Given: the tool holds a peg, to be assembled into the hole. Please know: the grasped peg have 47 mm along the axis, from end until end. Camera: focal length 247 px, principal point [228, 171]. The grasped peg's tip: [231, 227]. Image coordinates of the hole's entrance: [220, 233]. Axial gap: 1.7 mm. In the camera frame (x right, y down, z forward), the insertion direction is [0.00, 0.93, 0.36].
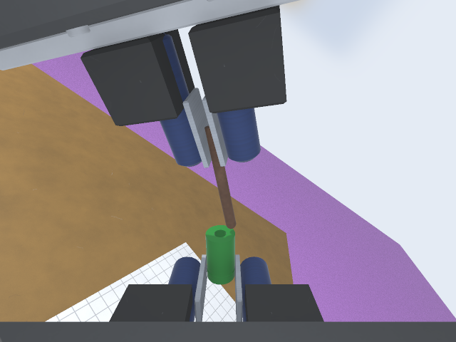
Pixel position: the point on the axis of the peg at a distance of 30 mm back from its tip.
[219, 167]
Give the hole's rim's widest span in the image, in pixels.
12 px
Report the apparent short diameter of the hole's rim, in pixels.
7 px
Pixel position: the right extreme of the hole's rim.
[226, 233]
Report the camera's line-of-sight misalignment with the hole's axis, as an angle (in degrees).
55°
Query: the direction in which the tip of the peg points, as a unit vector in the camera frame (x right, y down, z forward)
[0.18, 0.91, 0.39]
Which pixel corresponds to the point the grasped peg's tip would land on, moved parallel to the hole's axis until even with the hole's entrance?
[231, 230]
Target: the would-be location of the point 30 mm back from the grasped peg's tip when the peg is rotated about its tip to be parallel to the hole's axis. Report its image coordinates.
[232, 165]
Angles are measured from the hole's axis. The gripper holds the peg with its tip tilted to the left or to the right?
The tip is tilted to the right.
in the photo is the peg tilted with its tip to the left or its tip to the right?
right
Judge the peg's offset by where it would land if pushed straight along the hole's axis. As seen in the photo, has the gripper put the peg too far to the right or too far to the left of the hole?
It has put it too far to the right.
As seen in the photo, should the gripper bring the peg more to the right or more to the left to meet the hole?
It should bring it more to the left.
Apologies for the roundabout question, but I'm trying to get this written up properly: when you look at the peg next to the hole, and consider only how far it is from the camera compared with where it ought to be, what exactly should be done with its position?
Move it closer to the camera
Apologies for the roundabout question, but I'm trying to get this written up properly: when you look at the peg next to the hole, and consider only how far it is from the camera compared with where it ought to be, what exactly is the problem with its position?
It's too far from the camera
